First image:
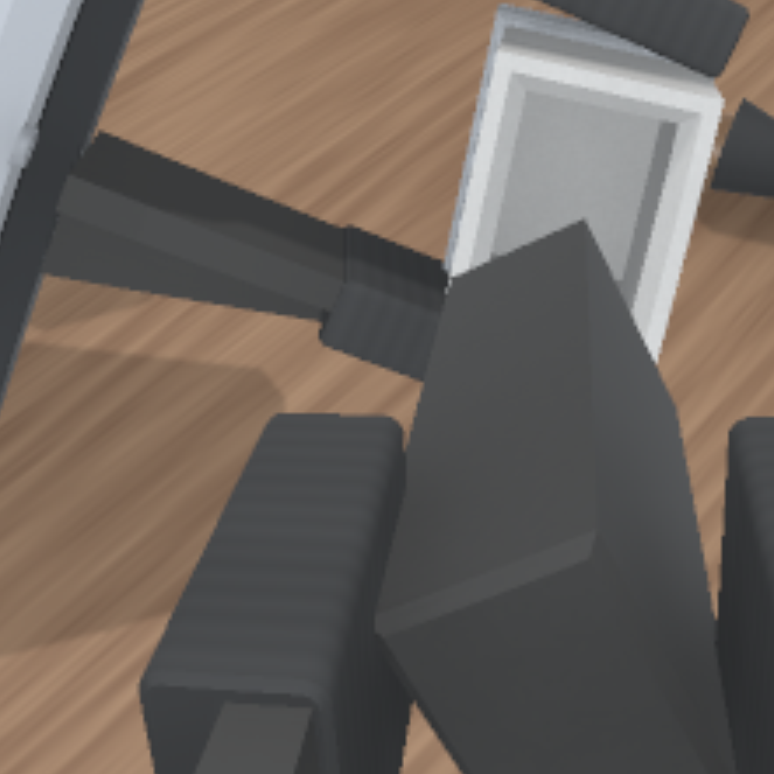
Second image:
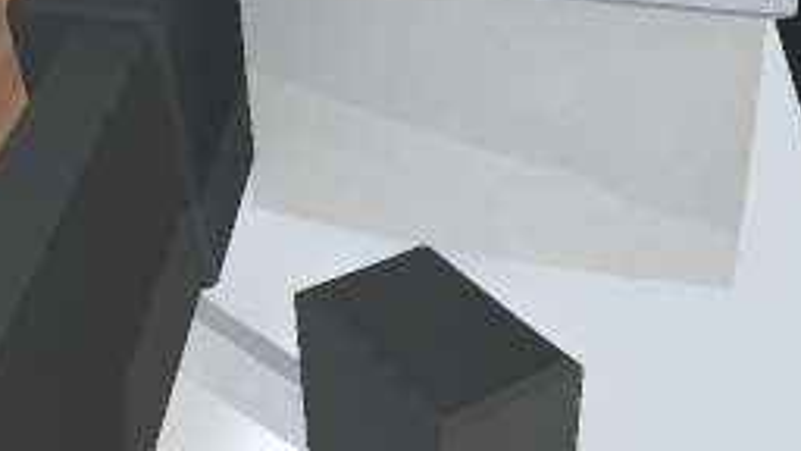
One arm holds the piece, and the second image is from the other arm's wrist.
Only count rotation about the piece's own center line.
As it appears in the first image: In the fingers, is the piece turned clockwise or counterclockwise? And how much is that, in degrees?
counterclockwise, 25°
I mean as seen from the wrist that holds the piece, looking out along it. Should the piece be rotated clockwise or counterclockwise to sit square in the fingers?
clockwise
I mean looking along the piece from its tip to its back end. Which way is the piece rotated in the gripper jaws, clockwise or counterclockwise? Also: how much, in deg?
clockwise, 25°
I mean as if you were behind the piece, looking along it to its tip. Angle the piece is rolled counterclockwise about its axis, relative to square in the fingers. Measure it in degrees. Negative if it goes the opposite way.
25
